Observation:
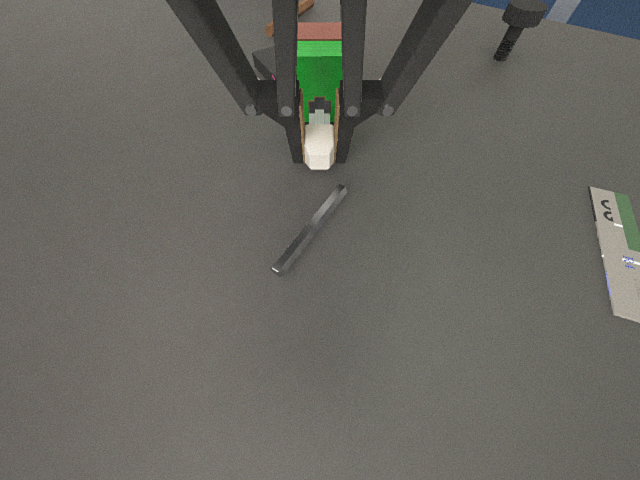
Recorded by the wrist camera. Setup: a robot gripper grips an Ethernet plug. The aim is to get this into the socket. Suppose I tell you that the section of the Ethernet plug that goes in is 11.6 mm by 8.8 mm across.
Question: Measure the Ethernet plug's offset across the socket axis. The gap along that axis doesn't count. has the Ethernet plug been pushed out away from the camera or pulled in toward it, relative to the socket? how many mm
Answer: pushed out away from the camera, 2.4 mm
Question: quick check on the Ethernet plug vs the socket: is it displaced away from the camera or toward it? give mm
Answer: away from the camera, 2.4 mm
